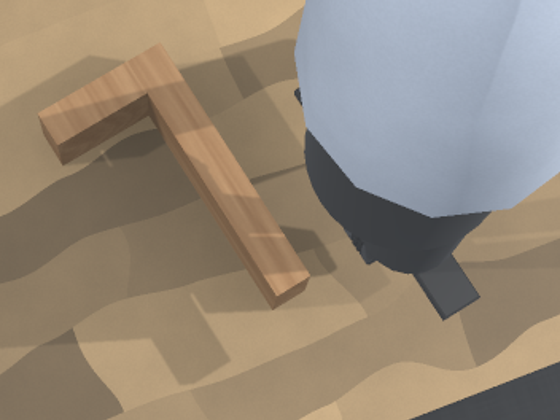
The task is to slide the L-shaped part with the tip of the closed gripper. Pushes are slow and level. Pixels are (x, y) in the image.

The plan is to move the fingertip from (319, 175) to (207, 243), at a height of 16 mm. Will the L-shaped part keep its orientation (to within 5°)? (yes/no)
no

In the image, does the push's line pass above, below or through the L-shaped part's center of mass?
Below it

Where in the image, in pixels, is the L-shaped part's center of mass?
(183, 160)
